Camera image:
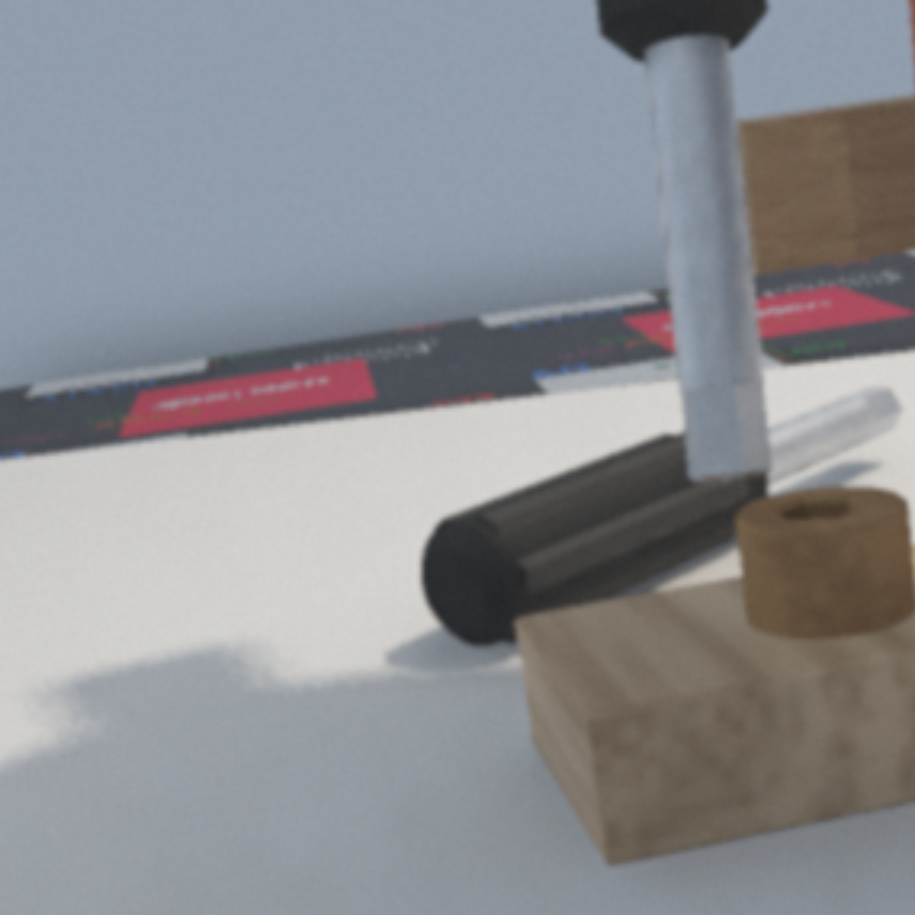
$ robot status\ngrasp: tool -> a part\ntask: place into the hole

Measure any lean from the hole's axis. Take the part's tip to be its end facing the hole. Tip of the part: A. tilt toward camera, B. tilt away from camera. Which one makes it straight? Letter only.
B

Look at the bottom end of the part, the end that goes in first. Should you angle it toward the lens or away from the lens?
away

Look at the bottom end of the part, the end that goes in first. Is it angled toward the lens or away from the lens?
toward

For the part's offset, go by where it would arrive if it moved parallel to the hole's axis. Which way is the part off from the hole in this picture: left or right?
left

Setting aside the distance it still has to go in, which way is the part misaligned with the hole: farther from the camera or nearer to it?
Nearer
